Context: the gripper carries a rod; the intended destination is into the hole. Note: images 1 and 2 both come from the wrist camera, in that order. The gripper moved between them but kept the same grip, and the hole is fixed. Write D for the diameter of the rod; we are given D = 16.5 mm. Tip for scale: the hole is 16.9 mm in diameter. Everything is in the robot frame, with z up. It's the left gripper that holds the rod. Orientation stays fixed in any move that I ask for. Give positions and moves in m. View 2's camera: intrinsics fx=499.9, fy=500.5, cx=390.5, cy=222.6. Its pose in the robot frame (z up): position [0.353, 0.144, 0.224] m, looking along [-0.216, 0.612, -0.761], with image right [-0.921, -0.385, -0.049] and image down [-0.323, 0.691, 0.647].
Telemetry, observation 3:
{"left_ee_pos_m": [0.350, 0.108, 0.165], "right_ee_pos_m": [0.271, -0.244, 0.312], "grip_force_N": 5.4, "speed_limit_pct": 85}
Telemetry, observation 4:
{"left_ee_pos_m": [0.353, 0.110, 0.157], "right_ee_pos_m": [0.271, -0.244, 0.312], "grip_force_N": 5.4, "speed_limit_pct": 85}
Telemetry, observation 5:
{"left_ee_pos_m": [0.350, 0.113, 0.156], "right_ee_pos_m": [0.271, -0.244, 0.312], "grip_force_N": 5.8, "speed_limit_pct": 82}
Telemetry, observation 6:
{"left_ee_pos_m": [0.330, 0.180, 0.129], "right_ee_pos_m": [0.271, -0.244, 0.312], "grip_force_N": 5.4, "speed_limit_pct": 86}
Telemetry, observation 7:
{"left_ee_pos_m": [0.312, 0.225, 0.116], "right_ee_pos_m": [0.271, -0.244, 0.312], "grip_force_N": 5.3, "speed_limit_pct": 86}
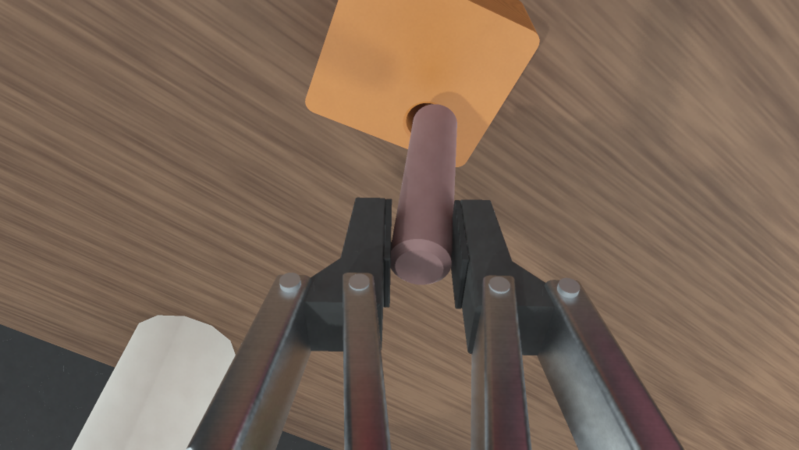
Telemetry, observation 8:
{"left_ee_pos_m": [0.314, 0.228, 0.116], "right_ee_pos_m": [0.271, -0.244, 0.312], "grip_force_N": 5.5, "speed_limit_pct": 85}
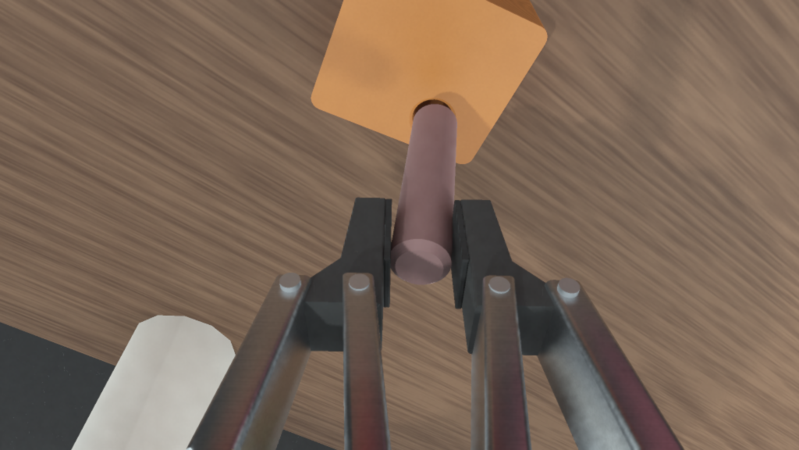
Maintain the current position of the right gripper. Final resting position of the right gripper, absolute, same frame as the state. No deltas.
[0.271, -0.244, 0.312]
